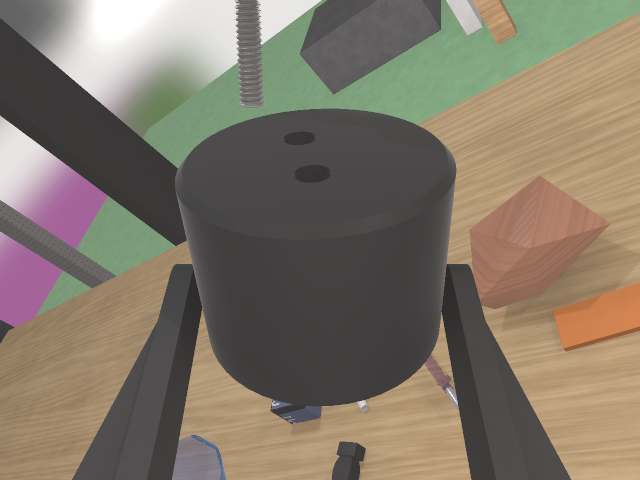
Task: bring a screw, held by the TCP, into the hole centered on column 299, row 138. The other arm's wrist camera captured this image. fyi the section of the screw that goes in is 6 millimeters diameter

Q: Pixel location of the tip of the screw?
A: [251, 104]

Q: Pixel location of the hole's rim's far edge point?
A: [298, 131]

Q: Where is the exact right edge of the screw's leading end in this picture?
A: [263, 104]

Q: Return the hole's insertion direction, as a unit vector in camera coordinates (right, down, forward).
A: [0.05, 0.84, 0.55]

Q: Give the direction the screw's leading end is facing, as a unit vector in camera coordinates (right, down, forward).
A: [-0.02, 0.89, 0.45]

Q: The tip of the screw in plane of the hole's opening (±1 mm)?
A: yes

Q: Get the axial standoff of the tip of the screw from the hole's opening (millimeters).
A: 0.5

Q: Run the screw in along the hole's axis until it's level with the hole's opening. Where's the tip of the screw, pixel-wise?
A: [251, 106]

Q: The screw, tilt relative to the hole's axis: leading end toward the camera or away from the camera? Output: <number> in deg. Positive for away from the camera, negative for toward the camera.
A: -6

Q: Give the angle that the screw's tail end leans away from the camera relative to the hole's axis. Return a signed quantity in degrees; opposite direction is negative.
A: +6

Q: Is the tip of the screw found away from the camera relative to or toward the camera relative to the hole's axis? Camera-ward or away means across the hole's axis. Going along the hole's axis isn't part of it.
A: away
